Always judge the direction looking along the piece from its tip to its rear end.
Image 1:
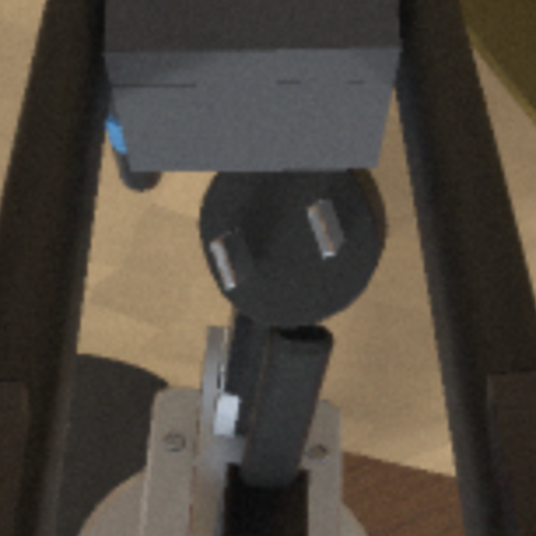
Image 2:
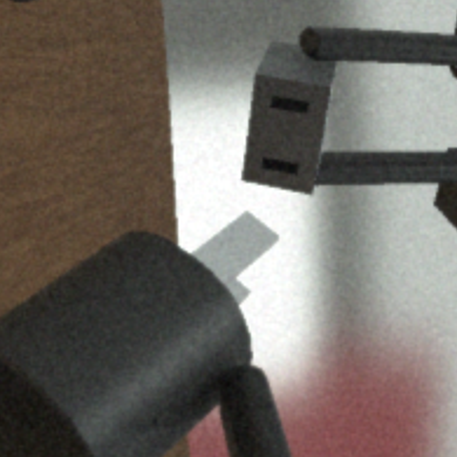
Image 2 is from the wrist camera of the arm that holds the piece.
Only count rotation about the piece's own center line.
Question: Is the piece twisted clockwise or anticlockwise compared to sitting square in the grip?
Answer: Anticlockwise
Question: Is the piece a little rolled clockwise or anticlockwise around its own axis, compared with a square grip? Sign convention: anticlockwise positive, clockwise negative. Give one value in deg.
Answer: 15
